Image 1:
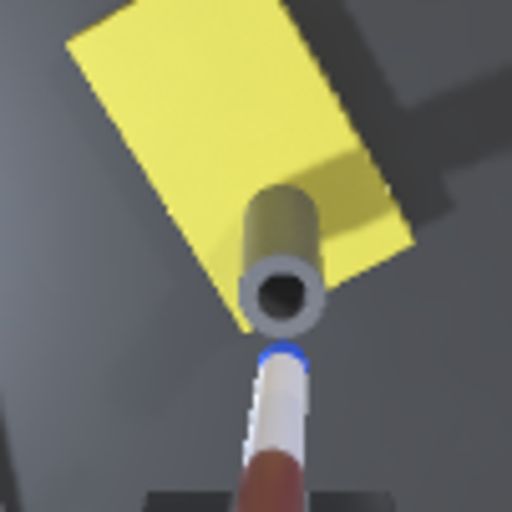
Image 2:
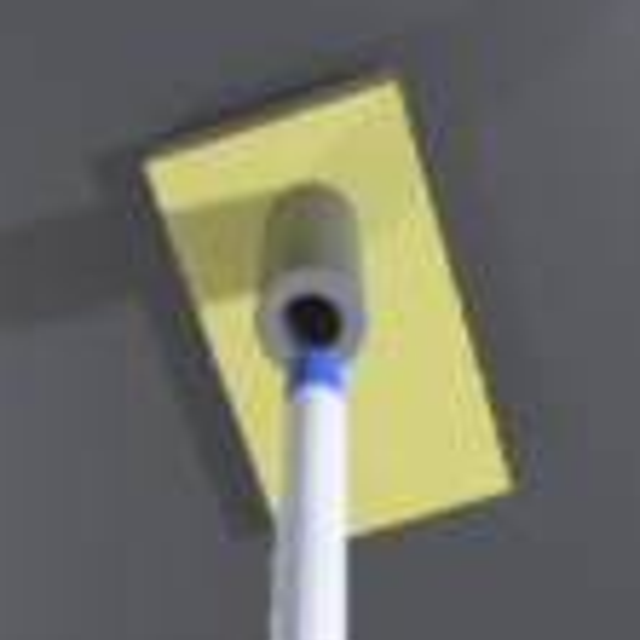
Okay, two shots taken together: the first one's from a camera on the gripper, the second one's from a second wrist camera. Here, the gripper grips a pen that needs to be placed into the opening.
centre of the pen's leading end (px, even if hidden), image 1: (282, 362)
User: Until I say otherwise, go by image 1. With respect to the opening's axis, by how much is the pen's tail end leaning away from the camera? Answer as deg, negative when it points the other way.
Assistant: -10.3
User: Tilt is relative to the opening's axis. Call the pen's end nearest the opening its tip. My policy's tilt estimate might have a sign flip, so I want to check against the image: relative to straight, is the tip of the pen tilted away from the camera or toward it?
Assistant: The tip is tilted away from the camera.
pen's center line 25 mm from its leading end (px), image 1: (279, 402)
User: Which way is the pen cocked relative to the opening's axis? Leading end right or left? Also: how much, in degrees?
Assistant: 1.3° right
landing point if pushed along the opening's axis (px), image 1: (282, 309)
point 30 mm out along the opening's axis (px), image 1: (283, 365)
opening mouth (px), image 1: (282, 297)
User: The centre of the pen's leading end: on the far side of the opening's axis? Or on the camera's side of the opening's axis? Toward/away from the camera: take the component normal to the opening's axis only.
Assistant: far side
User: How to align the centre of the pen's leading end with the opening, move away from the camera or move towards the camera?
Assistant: towards
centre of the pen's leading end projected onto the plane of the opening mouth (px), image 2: (314, 308)
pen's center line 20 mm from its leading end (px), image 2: (312, 462)
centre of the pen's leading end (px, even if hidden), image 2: (314, 370)
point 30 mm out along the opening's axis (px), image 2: (309, 407)
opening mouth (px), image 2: (310, 324)
